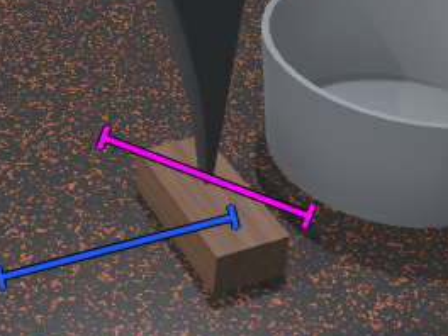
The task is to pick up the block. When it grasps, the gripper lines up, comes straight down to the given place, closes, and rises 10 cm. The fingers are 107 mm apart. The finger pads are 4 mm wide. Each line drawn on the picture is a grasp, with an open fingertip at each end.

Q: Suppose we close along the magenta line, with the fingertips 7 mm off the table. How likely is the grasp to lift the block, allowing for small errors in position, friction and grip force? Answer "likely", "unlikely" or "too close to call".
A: unlikely
